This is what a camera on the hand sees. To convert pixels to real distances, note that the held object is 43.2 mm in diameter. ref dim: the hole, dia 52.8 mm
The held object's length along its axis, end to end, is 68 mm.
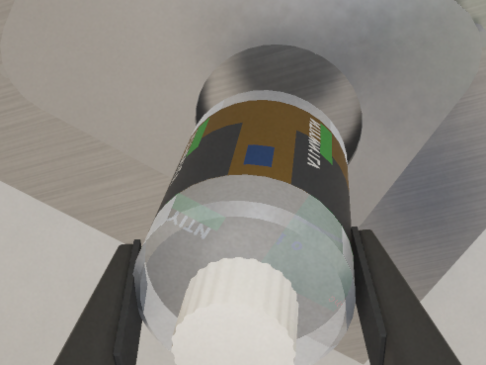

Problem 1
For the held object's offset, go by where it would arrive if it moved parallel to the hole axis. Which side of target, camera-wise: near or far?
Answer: Near.
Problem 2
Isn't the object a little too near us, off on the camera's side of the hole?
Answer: Yes
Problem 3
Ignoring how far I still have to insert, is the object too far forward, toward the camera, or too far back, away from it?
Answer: It's too far forward.
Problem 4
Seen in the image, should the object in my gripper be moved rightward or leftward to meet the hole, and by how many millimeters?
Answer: Rightward, 1.2 mm
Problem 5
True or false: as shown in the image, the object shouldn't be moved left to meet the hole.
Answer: True
